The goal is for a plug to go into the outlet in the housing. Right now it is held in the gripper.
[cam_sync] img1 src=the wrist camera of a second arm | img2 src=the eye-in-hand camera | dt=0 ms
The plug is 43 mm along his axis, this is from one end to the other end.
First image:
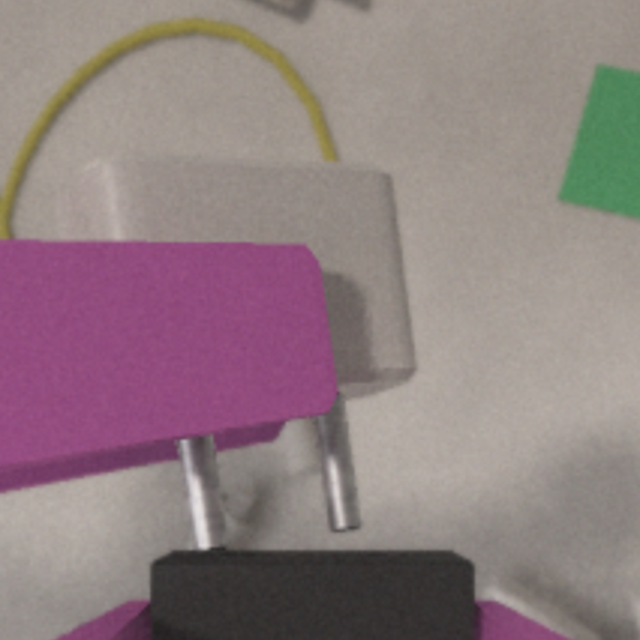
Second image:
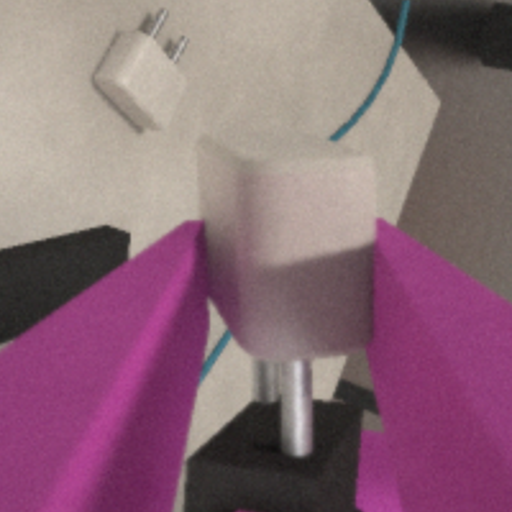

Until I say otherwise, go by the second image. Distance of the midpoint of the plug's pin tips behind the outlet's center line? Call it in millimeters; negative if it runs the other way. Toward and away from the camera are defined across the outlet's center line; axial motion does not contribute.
-3.8
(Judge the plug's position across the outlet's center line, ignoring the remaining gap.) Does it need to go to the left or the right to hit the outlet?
right
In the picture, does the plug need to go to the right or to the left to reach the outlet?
It needs to go to the right.
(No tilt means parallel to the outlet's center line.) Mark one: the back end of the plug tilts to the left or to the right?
left
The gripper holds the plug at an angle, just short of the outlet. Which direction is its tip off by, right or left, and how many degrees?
Right, 5 degrees
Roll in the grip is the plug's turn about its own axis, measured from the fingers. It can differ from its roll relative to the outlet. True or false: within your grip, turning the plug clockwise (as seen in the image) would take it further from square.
False
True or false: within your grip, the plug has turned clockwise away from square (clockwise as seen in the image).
False
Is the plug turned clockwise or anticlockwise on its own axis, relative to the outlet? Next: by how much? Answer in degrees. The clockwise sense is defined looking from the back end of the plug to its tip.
29 degrees anticlockwise
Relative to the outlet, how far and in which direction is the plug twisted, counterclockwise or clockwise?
It's twisted 29° counterclockwise.
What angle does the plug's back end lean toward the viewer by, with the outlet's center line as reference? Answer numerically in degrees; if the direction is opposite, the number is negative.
+7
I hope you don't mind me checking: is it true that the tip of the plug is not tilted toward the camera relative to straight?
Yes
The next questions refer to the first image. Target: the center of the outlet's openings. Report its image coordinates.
(312, 554)
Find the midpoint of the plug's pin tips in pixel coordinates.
(281, 541)
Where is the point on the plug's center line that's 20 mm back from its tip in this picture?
(257, 379)
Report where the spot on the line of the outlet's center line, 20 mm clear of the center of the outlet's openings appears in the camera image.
(312, 391)
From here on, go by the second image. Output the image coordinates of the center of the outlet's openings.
(285, 427)
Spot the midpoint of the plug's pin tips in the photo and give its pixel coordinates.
(280, 424)
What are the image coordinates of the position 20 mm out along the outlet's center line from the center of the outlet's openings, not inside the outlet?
(294, 303)
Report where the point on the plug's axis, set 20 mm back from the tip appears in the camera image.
(278, 299)
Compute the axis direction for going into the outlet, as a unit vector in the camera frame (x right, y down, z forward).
[-0.07, 0.99, 0.12]
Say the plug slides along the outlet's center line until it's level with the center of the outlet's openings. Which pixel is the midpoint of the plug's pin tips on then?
(279, 435)
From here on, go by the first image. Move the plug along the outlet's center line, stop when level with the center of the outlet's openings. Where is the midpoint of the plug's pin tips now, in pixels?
(281, 555)
